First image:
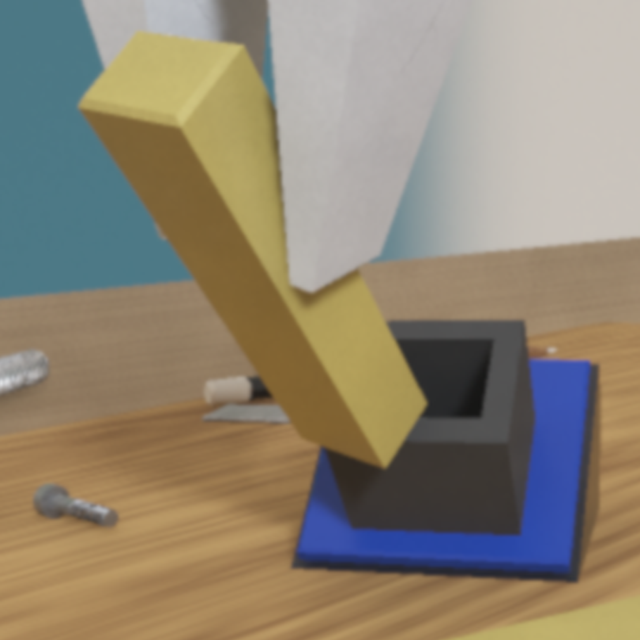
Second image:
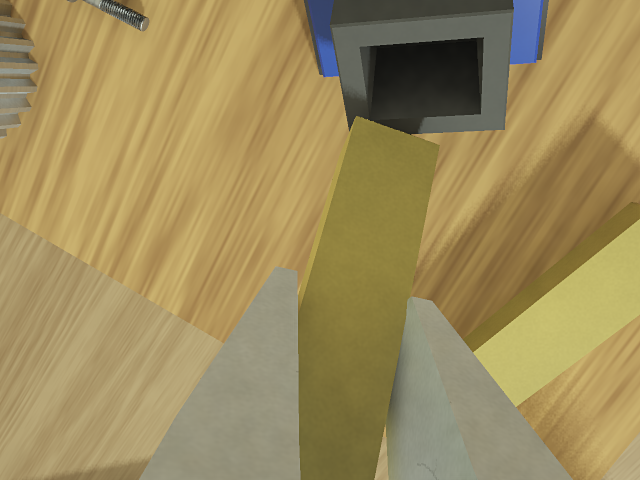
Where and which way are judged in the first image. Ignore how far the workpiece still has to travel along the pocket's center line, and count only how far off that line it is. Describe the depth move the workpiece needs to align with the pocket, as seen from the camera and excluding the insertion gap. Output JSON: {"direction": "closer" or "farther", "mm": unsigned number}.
{"direction": "farther", "mm": 10.1}
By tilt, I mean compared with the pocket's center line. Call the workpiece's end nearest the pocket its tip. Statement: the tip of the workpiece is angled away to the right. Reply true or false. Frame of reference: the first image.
true
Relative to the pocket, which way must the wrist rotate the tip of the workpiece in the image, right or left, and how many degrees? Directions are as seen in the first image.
Left, 9.6 degrees
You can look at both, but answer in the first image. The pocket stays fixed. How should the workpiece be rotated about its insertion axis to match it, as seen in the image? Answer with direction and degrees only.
counterclockwise 23.7 degrees
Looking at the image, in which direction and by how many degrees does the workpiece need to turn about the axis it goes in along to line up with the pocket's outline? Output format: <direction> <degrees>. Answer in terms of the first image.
counterclockwise 23.7
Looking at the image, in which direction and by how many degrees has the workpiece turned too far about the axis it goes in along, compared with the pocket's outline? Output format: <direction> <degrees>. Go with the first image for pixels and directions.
clockwise 23.7
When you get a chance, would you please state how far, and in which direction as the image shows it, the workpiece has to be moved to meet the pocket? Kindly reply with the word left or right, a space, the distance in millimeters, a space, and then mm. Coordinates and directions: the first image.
right 11.6 mm
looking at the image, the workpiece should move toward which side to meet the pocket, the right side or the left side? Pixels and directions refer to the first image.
the right side
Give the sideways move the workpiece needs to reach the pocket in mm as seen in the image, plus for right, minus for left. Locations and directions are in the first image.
+11.6 mm
